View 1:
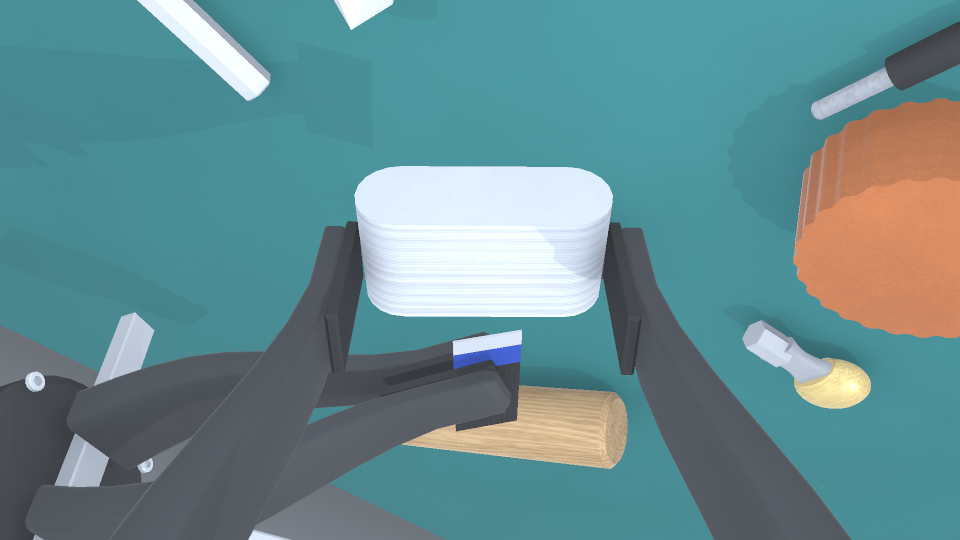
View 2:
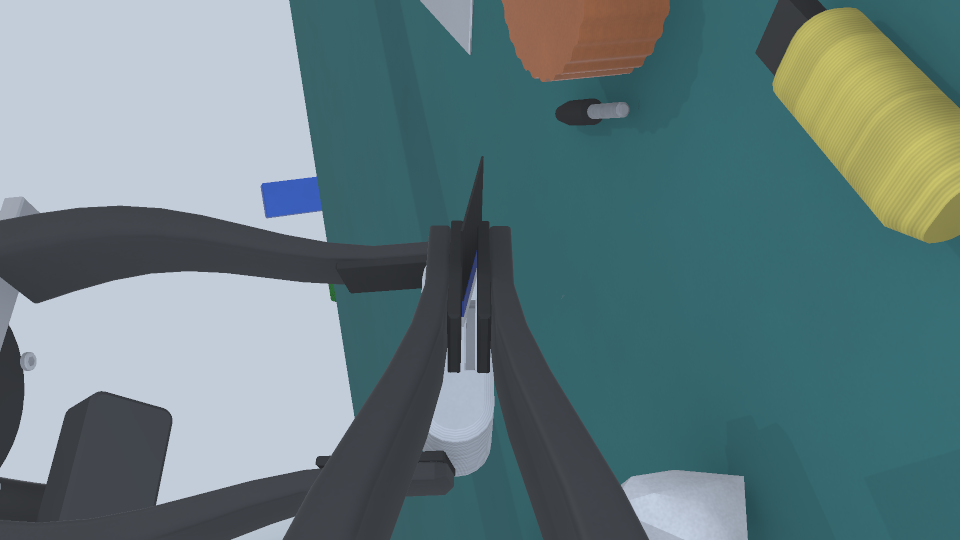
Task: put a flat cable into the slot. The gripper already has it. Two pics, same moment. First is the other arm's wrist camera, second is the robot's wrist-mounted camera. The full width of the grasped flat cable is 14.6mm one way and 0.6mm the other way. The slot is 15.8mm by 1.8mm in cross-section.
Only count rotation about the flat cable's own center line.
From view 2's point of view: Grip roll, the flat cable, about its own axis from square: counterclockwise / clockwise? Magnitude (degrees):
Clockwise, 12°
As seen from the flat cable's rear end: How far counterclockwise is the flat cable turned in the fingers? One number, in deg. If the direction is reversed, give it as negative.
-12
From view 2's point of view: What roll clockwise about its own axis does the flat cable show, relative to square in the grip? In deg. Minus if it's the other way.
12
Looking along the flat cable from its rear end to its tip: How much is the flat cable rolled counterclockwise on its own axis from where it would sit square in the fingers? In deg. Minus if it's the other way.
-12
